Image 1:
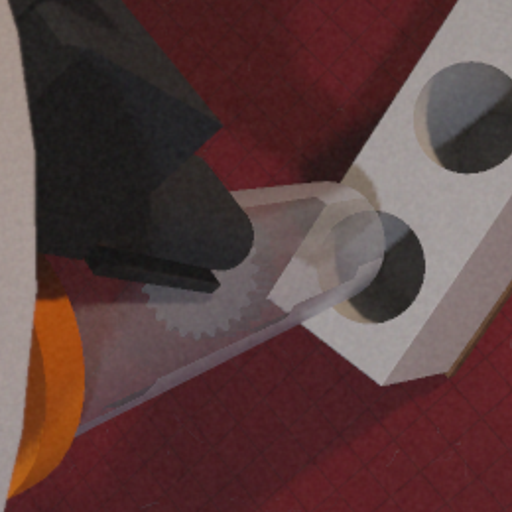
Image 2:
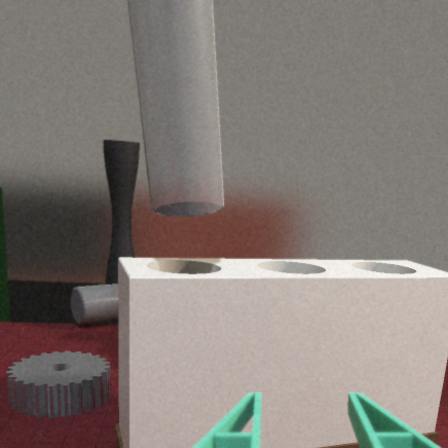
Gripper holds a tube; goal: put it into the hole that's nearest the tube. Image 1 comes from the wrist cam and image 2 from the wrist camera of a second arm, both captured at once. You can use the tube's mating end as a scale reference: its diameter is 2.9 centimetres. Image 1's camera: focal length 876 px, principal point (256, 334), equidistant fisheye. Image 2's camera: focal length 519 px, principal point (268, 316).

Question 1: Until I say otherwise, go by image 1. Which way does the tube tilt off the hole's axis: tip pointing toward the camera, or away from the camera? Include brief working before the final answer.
Tip at (328, 241)
50 mm back along its center line: (238, 268)
If it were straight, that would be at (233, 218)
The difference has a component of 13.6 px toward the camera
At about 4.73 px/mm, that's 13.6 / 4.73 = 2.9 mm
Its tail end leans asin(2.9 / 50) = 3° that way, so its tip points away from the camera
=> Away
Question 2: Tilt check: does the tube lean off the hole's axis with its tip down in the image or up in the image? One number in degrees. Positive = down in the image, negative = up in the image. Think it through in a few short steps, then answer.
Tip at (328, 241)
50 mm back along its center line: (238, 268)
If it were straight, that would be at (233, 218)
The difference has a component of 47.3 px down in the image
At about 5.32 px/mm, that's 47.3 / 5.32 = 8.9 mm
Its tail end leans asin(8.9 / 50) = 10° that way, so its tip points up in the image
=> -10
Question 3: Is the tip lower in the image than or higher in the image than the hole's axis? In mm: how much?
Higher, 3.9 mm
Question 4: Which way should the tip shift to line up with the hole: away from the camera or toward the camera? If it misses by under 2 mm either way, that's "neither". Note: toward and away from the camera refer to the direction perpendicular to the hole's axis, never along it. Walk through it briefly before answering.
Image 1: tip at (328, 241), hole at (370, 267)
Image 2: tip at (188, 208), hole at (184, 266)
Let g be the gap along the axis, d the offset away from image 1's camera, and s the offset downward in image 1
s ≈ -3.9 mm
In image 1 it looks 11.1 mm out along the axis: 0.32 g + 0.95 d + 0.03 s = 11.1
In image 2 it looks 23.1 mm out along the axis: 0.98 g + 0.15 d - 0.1 s = 23.1
Solving: g = 22.5 mm, d = 4.2 mm
=> Toward
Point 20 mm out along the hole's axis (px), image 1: (344, 261)
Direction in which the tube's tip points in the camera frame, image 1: [0.41, -0.20, 0.89]
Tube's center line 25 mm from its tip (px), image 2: (182, 143)
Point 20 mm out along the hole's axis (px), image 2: (185, 216)
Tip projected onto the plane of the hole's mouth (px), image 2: (186, 264)
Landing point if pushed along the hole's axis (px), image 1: (358, 249)
